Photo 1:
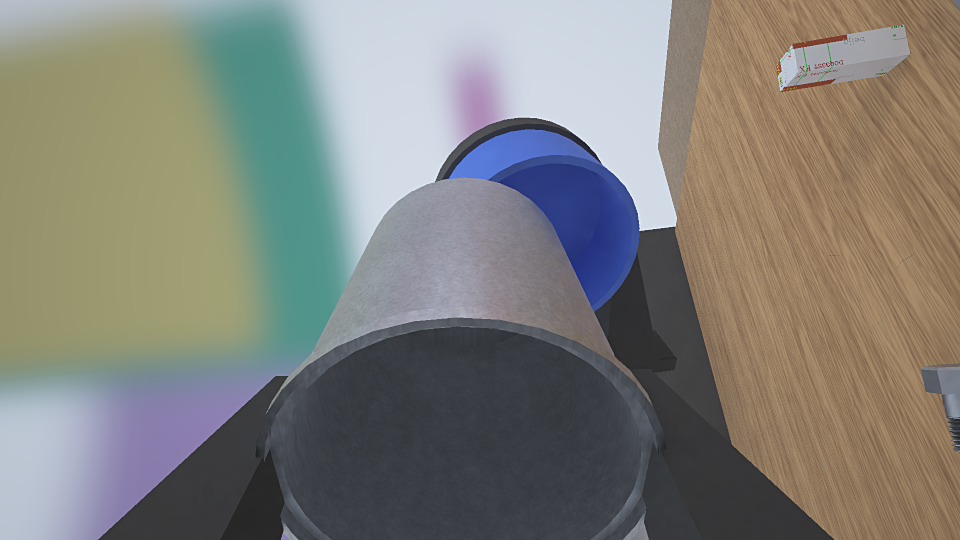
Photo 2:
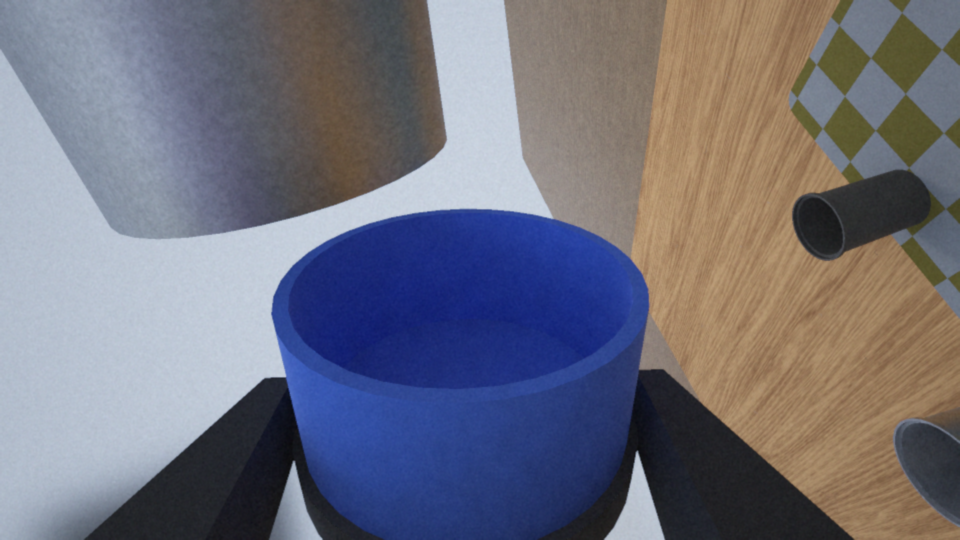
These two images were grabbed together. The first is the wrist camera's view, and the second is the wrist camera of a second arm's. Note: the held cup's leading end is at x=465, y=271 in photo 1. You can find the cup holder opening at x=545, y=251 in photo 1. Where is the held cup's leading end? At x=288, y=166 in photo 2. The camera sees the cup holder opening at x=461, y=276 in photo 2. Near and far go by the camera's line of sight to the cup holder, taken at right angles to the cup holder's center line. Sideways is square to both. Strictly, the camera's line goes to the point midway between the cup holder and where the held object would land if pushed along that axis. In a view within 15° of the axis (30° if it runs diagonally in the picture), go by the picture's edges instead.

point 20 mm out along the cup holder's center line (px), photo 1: x=571, y=294
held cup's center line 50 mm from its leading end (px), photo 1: x=463, y=460
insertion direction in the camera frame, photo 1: [-0.17, -0.48, 0.86]
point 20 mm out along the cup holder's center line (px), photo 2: x=456, y=124
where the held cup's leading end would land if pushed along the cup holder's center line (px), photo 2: x=307, y=263
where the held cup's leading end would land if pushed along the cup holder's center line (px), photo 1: x=456, y=242
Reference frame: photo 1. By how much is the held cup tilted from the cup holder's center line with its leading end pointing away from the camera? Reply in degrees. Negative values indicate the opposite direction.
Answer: +3.6
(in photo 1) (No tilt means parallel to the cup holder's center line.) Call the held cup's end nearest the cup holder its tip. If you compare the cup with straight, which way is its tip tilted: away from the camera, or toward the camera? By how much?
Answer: Away from the camera, 3.6 degrees
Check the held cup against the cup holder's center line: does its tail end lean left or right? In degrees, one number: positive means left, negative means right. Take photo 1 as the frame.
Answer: +7.8
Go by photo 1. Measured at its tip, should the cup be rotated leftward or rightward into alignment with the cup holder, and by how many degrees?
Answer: Leftward, 7.8°
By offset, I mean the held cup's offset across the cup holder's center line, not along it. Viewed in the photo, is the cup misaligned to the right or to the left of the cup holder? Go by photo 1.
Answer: Left
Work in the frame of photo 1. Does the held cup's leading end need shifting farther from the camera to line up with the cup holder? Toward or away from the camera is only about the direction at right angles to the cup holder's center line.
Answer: yes
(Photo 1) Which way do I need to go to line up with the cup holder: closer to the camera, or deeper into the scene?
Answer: Deeper into the scene.
